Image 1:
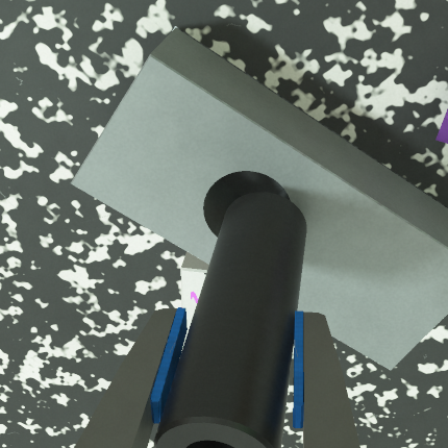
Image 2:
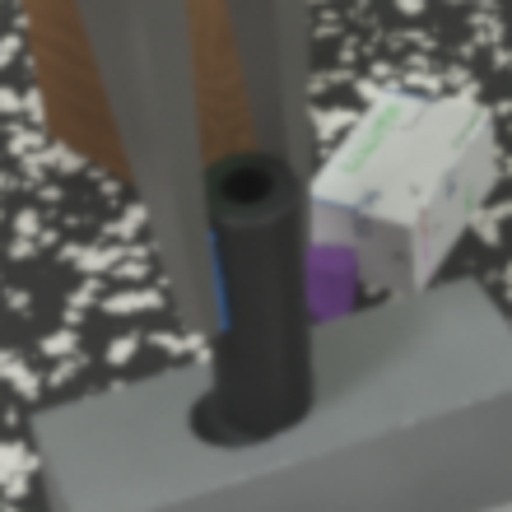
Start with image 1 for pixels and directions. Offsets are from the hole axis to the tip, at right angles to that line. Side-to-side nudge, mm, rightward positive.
-5 mm

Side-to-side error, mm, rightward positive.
5 mm

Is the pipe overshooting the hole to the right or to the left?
right

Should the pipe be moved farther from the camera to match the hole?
No

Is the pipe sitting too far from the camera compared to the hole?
Yes

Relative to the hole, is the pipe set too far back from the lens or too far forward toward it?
Too far back from the lens, 2 mm.

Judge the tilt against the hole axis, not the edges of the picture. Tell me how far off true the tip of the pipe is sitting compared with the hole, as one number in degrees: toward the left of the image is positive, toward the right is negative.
-3°

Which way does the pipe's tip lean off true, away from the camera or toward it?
Toward

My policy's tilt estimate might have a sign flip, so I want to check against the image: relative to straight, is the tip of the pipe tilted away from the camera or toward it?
The tip is tilted toward the camera.

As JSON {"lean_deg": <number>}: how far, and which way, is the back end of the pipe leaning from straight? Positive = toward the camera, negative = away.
{"lean_deg": -9}
